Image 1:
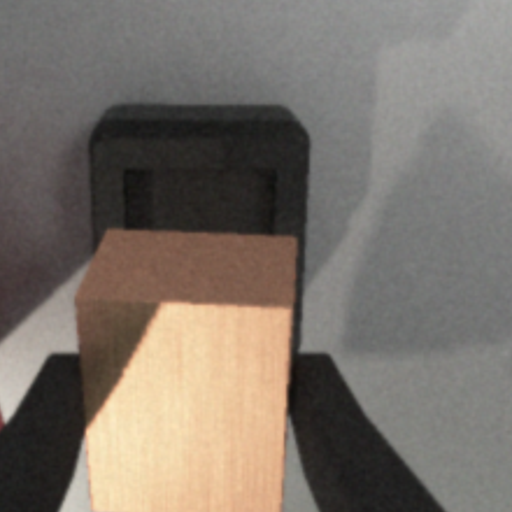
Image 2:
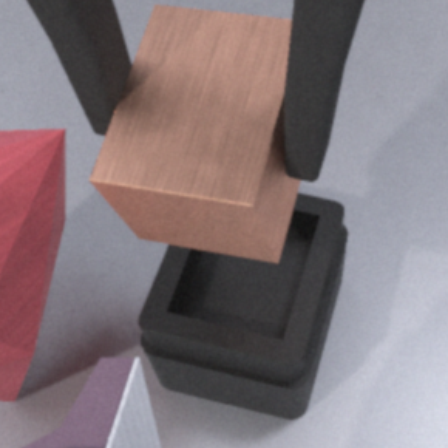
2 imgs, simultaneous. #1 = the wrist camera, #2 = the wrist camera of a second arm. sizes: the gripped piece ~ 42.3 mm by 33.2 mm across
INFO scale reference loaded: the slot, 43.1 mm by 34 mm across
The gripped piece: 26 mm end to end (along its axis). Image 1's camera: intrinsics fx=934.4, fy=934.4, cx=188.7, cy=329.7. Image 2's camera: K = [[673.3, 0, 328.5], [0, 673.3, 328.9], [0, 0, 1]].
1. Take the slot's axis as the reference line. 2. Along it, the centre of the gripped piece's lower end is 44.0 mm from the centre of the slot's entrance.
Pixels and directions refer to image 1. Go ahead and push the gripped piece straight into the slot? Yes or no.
No. Tilt the gripped piece's tail end 7° to the right and 9° toward the viewer, pivoting on its leading end. Move the gripped piece 1.6 mm toward the viewer. Then guide it straight in.
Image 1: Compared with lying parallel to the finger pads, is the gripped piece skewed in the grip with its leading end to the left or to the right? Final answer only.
right
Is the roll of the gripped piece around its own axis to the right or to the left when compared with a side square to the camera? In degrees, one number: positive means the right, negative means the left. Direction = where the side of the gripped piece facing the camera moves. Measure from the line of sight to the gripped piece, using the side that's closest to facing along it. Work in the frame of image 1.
-11
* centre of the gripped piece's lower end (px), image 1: [201, 337]
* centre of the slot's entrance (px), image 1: [199, 262]
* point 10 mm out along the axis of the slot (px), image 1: [199, 275]
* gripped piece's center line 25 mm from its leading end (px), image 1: [184, 413]
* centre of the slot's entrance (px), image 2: [246, 261]
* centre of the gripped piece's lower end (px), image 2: [232, 169]
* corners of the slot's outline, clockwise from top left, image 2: [213, 191], [320, 215], [283, 340], [166, 311]
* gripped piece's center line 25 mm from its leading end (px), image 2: [202, 102]
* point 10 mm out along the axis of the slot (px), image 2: [244, 243]
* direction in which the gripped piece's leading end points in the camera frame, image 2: [0.11, 0.31, 0.94]
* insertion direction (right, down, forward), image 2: [-0.05, 0.43, 0.90]
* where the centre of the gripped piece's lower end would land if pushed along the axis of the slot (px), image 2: [244, 266]
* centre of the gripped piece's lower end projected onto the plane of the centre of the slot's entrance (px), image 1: [199, 269]
